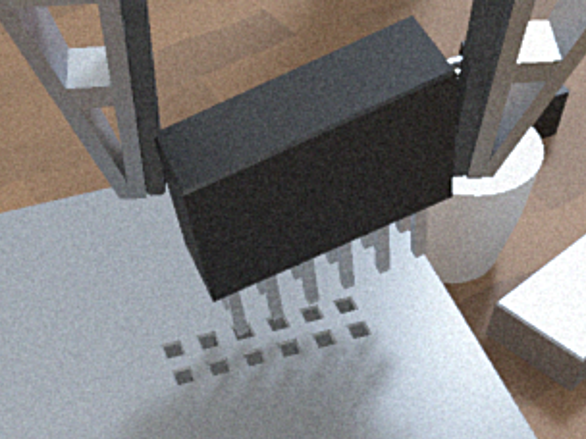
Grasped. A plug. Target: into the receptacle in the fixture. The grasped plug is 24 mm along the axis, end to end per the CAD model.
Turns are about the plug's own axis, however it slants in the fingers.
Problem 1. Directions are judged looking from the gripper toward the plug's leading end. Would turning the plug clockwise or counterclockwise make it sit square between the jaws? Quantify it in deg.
17° clockwise

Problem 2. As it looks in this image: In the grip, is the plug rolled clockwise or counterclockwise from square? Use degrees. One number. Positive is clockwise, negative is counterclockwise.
-17

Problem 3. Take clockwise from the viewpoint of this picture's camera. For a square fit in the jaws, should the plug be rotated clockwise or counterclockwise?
Clockwise
